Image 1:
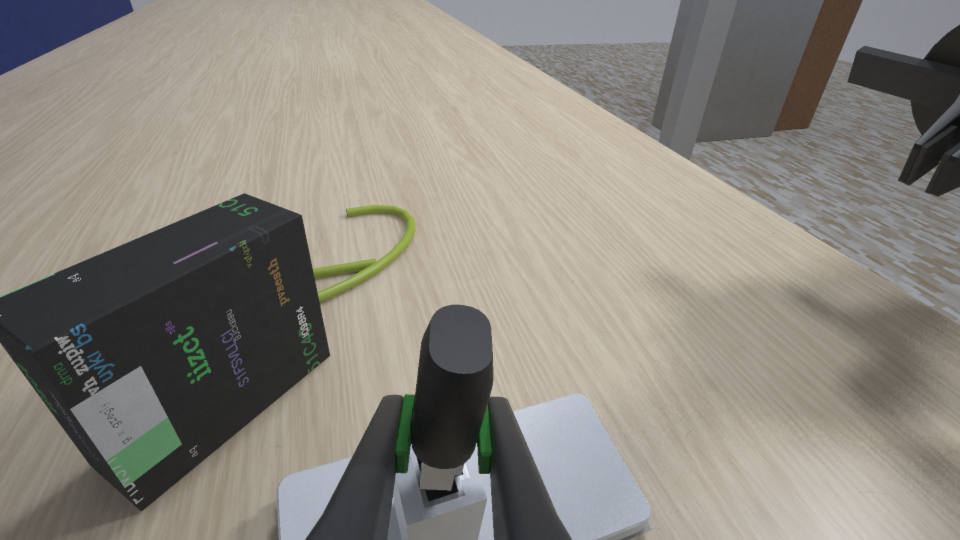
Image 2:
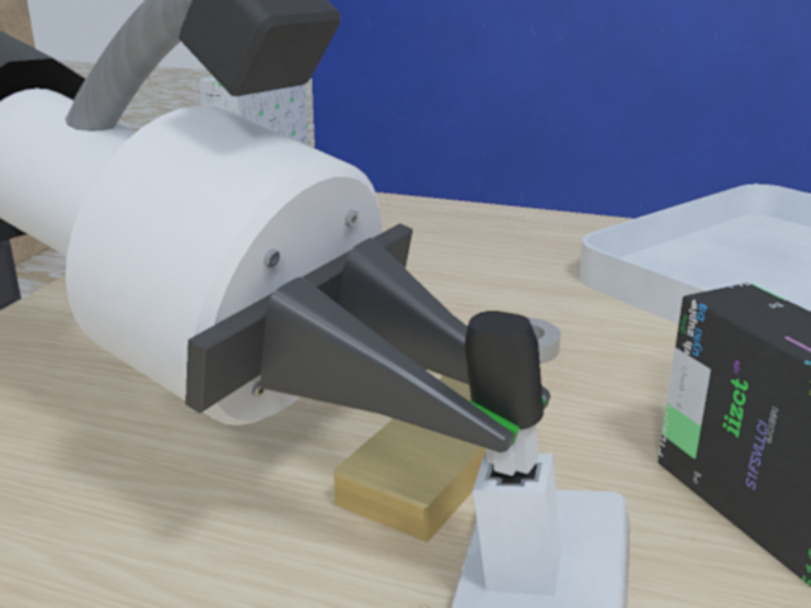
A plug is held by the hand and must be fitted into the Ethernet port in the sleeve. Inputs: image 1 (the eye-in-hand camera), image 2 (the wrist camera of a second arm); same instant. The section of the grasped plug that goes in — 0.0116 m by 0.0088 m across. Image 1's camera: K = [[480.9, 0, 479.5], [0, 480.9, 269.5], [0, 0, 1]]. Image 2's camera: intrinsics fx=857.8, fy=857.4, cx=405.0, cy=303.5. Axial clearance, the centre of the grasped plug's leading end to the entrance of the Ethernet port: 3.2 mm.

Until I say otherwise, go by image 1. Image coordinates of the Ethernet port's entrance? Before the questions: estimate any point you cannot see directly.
(436, 471)

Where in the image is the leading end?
(436, 464)

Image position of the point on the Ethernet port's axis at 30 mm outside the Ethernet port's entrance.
(439, 397)

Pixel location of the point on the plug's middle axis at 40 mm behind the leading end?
(459, 343)

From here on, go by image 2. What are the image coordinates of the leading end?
(512, 460)

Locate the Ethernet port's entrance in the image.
(513, 471)

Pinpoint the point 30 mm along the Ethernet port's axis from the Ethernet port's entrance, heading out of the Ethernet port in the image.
(502, 369)

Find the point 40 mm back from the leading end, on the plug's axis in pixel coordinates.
(499, 328)

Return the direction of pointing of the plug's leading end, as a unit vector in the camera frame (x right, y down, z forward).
[0.14, 0.88, 0.46]

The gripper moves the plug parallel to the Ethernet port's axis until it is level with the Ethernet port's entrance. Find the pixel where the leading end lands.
(514, 471)

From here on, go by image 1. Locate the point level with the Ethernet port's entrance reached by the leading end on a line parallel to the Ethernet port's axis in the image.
(436, 470)

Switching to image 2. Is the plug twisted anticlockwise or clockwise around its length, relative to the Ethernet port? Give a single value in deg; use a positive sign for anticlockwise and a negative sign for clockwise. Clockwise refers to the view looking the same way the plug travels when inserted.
-18

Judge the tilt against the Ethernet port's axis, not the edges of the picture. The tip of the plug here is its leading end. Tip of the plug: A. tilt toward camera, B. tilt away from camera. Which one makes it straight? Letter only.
A

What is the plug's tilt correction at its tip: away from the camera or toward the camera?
The tip needs 5° toward the camera.
